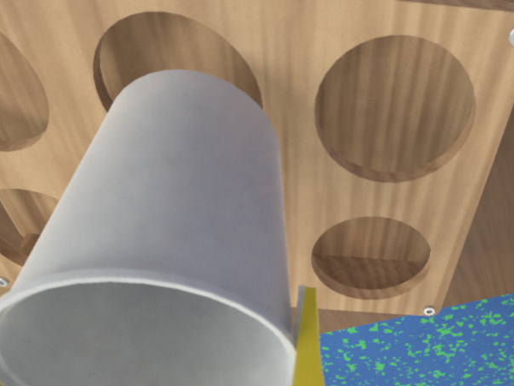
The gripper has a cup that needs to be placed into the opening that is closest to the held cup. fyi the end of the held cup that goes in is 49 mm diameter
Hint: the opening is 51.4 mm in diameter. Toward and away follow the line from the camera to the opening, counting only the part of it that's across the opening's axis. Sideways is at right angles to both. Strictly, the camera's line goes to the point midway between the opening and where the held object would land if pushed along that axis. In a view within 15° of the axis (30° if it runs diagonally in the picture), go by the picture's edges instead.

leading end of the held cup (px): (196, 150)
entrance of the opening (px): (180, 99)
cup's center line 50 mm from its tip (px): (172, 277)
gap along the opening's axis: 19.6 mm
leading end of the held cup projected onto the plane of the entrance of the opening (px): (209, 114)

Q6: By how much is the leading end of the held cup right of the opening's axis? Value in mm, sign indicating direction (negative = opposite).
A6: +9.5

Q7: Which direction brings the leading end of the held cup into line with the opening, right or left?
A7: left

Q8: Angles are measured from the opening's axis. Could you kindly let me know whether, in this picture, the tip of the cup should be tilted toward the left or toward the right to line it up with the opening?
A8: The tip should be tilted toward the right.
